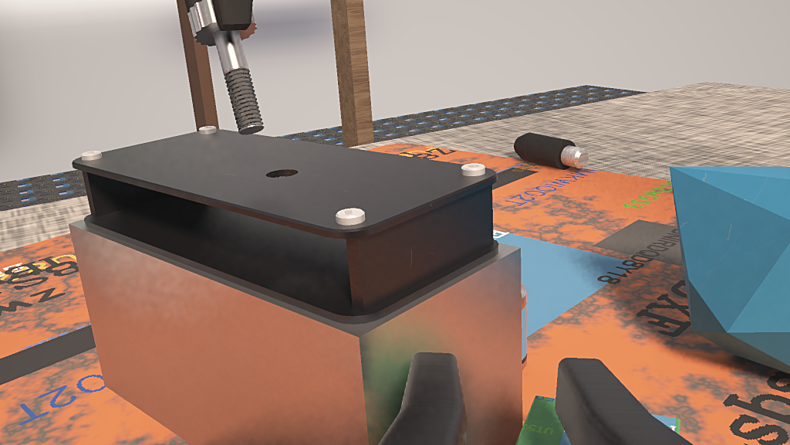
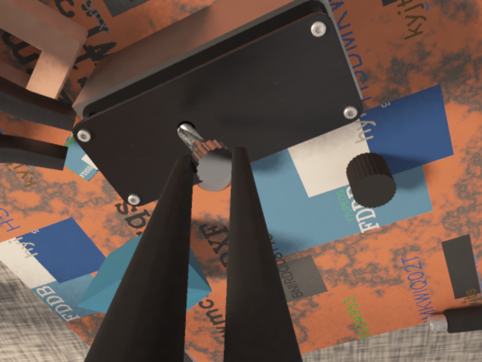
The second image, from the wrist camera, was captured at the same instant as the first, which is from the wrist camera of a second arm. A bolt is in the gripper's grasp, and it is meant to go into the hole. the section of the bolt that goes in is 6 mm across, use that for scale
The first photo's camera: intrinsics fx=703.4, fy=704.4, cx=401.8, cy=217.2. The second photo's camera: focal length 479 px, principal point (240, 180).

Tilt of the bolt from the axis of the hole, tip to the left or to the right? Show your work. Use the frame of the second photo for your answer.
Tip at (184, 130)
20 mm back along its center line: (205, 153)
If it were straight, that would be at (179, 159)
The difference has a component of 24.5 px to the right
At about 2.86 px/mm, that's 24.5 / 2.86 = 8.6 mm
Its rear end leans asin(8.6 / 20) = 25° that way, so its tip points to the left
Answer: Left

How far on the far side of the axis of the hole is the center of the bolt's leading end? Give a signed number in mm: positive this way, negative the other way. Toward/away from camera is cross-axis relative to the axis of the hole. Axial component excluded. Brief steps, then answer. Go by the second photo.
The second photo: tip at (184, 130), hole at (186, 128)
The first photo: tip at (251, 130), hole at (281, 173)
Let g be the gap along the axis, d the offset away from the second photo's camera, and s the offset to the right in the second photo
s ≈ -0.6 mm
In the second photo it looks 0.7 mm out along the axis: 0.51 g + 0.86 d = 0.7
In the first photo it looks 10.3 mm out along the axis: 0.97 g + 0.24 s = 10.3
Solving: g = 10.8 mm, d = -5.6 mm
Answer: -5.6

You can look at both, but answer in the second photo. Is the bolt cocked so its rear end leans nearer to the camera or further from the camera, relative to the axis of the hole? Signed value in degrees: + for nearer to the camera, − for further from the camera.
9
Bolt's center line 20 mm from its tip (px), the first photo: (229, 47)
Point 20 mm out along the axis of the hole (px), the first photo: (271, 86)
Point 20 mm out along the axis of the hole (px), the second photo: (181, 155)
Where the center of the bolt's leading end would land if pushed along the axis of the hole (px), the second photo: (186, 116)
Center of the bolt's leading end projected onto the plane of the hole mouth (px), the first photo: (257, 176)
